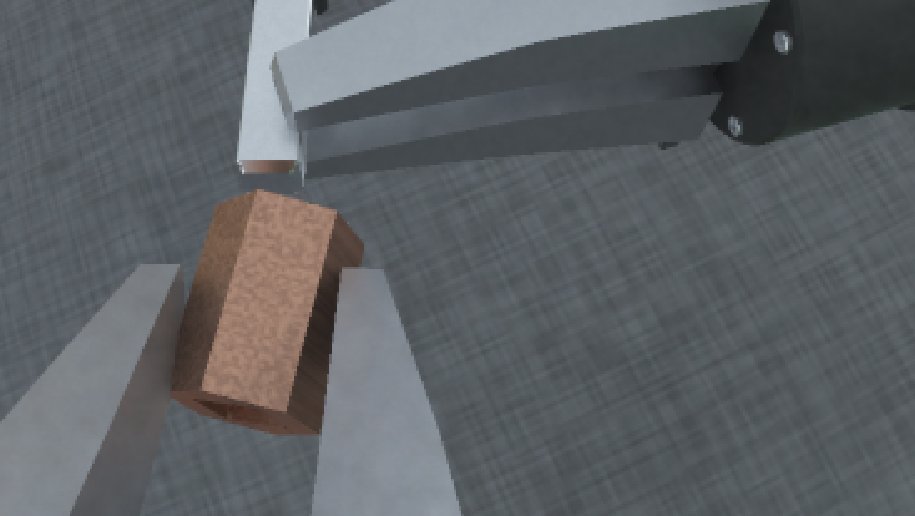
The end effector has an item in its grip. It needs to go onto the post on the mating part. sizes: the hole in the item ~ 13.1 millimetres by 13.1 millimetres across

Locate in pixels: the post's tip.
(269, 183)

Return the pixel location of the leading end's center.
(291, 223)

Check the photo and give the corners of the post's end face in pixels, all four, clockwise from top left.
(240, 170), (293, 171), (297, 196), (247, 195)

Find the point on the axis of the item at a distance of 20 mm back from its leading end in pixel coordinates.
(263, 324)

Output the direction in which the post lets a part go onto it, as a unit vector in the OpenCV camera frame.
[0.02, -0.92, 0.40]

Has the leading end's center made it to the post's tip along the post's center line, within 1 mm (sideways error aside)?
no

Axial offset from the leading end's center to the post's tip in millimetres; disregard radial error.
13.5 mm

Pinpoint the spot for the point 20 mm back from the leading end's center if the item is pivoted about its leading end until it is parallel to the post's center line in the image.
(284, 324)

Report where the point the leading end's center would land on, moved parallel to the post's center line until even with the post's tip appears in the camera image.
(295, 160)

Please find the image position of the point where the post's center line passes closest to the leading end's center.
(264, 244)

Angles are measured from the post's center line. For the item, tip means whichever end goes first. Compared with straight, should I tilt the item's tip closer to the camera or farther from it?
Farther from the camera.

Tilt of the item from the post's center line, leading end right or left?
right

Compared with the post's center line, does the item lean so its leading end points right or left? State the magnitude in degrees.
11° right

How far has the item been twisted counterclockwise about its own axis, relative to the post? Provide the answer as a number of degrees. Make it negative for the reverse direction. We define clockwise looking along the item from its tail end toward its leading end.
19

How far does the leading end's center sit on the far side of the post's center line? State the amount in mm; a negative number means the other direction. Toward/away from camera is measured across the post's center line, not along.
-10.3

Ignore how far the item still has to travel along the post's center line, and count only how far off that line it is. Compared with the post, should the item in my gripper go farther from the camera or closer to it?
It should go farther from the camera.
